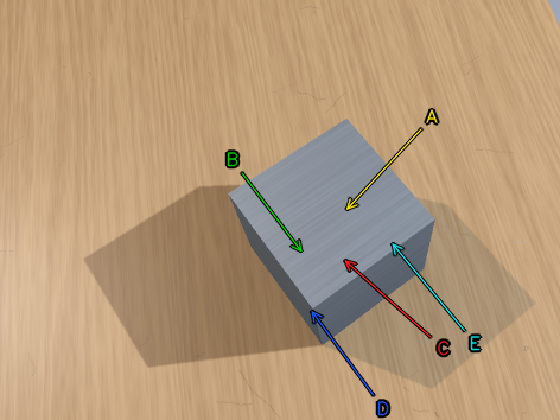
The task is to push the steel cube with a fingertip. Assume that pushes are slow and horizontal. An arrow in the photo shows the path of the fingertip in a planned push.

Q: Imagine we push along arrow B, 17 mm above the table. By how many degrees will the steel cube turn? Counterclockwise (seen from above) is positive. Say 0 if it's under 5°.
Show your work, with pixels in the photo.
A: The push goes from (242, 173) to (301, 250).
In the photo, it goes mostly down.
The center of mass is at (334, 234). Projected to the push's height, it's at (335, 242).
The push's line passes left of the center of mass.
Pushing down, left of the center of mass, turns it counterclockwise.
Answer: 22
